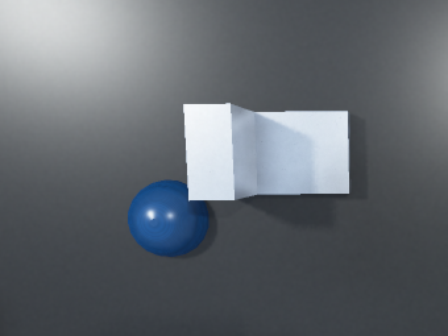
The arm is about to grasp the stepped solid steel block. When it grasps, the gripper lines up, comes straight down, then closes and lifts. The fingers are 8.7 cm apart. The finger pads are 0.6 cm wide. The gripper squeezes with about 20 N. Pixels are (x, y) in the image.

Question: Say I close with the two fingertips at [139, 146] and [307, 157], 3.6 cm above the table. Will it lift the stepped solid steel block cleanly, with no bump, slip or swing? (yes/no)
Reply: yes
